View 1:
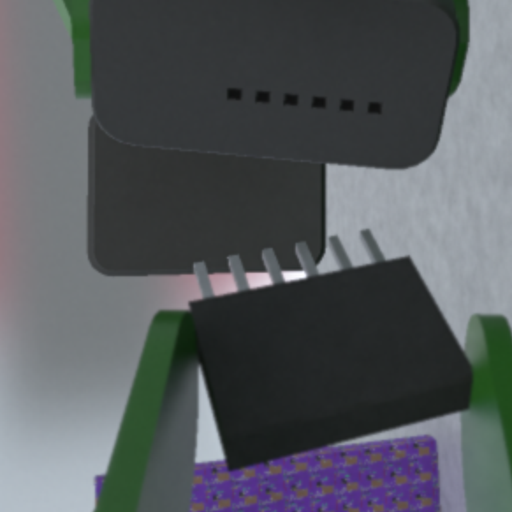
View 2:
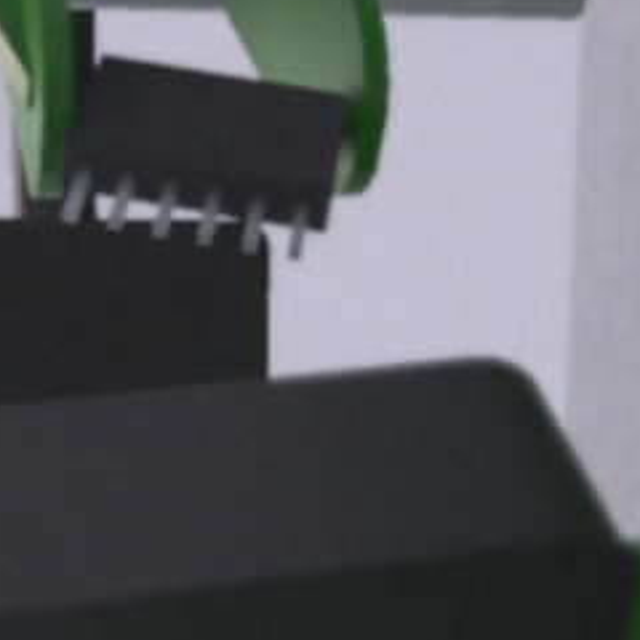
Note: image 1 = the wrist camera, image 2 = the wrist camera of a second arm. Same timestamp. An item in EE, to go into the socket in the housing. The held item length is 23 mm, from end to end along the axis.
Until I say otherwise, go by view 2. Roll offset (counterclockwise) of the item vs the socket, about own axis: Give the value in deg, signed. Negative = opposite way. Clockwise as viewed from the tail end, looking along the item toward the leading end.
5.7
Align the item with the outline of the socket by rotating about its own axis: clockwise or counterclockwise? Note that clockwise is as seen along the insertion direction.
Clockwise
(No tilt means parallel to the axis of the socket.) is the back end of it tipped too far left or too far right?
right
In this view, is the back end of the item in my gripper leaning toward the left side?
No
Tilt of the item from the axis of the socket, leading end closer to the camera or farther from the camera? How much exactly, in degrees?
Closer, 4.8 deg
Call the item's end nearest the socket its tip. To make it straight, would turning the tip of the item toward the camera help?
No
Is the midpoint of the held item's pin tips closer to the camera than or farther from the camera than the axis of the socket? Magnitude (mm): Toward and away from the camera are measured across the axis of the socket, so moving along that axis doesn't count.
Closer, 2.1 mm
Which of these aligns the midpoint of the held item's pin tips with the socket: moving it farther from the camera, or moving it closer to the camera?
Farther
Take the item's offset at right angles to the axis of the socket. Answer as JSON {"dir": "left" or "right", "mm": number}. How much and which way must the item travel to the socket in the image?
{"dir": "right", "mm": 0.9}
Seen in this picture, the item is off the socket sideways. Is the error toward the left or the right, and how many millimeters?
Toward the left, 0.9 mm
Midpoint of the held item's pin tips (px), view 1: (283, 249)
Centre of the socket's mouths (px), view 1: (305, 102)
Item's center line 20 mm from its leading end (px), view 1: (344, 396)
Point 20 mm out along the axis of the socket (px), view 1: (300, 200)
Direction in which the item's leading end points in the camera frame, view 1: [-0.32, -0.54, 0.78]
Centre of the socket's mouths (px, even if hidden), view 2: (267, 486)
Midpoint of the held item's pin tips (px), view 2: (181, 235)
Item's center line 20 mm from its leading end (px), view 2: (217, 110)
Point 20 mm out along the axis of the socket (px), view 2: (212, 300)
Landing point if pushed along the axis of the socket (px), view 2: (247, 467)
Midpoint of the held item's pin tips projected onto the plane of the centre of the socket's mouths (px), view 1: (294, 113)
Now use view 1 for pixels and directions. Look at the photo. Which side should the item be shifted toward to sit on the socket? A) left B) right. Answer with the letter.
B
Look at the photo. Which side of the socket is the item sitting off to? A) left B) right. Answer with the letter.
A
